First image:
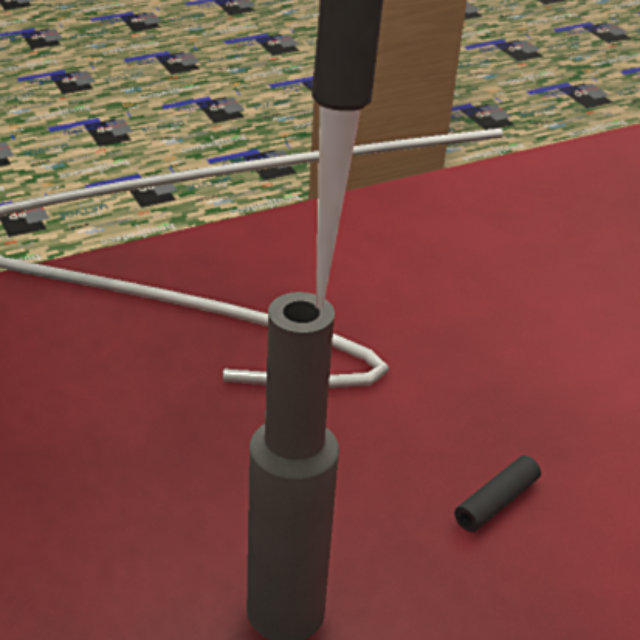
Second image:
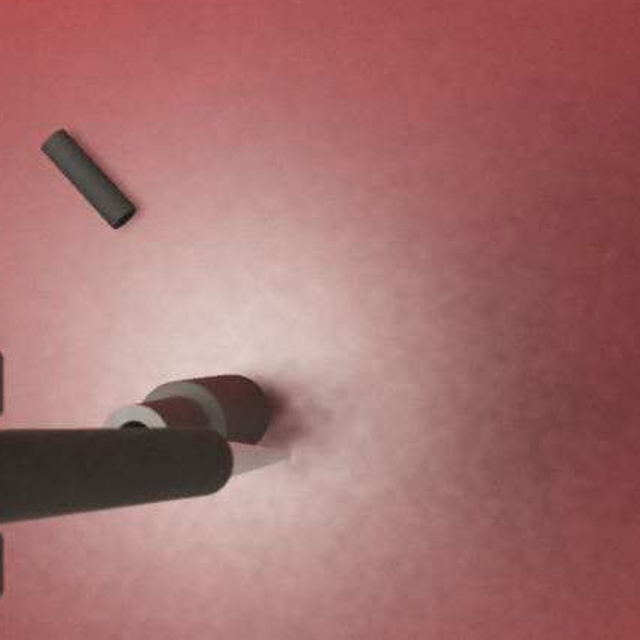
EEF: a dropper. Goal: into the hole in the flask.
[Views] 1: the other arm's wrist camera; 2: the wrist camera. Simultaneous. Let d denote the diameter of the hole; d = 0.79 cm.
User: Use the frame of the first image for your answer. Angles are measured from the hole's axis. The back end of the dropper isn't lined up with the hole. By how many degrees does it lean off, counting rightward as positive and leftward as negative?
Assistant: +2.2°
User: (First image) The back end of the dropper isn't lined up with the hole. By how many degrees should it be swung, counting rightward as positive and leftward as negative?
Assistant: -2.2°
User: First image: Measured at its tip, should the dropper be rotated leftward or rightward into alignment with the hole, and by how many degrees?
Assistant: Rightward, 2.2°
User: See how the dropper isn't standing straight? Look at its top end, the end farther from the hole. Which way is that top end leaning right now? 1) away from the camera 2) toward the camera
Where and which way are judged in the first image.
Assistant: 1
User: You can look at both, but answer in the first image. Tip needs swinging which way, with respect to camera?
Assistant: Away from the camera.
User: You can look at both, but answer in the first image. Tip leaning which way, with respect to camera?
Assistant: Toward the camera.
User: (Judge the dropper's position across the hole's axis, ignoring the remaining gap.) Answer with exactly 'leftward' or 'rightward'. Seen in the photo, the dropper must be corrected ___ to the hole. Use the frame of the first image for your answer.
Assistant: leftward
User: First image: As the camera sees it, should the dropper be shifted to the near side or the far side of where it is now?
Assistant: the far side
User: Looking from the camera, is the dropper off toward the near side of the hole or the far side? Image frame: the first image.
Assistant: Near side
